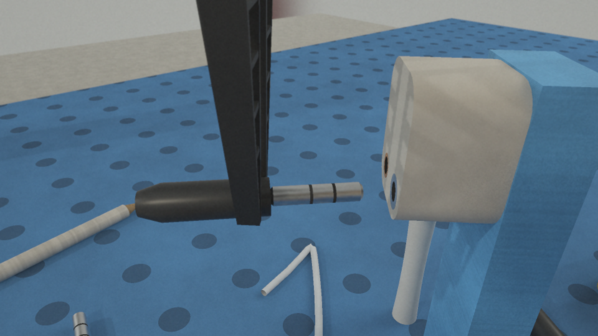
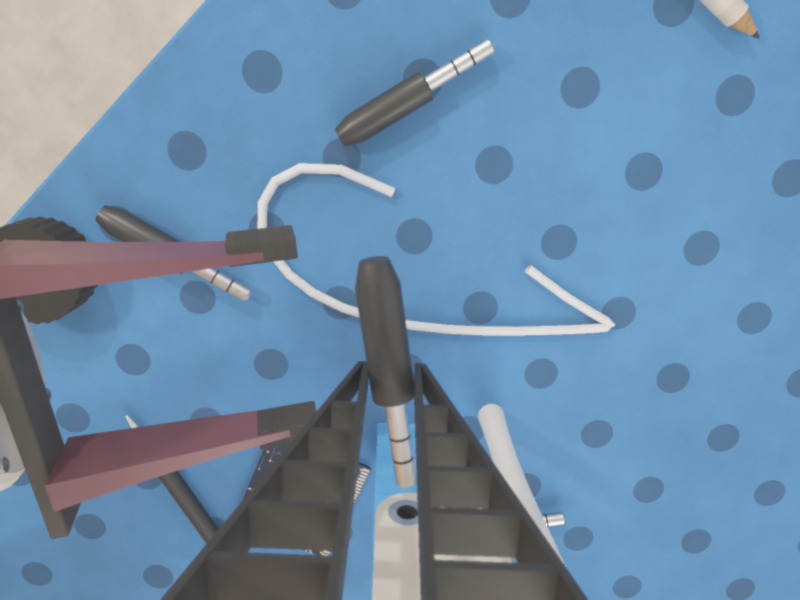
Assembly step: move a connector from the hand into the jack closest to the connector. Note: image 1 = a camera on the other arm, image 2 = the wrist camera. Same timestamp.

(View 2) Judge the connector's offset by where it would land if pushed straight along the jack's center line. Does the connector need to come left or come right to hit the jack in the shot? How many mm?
Right, 0.7 mm
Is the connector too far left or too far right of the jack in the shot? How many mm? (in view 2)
Left, 0.7 mm
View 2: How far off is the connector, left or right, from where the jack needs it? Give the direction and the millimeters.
0.7 mm left
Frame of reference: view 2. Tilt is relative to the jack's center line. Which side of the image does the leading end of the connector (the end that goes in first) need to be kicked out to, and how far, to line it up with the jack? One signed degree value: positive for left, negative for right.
10°
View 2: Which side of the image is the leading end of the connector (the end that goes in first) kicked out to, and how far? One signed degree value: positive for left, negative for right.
-10°
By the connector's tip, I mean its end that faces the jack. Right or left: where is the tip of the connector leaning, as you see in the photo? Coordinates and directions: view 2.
right
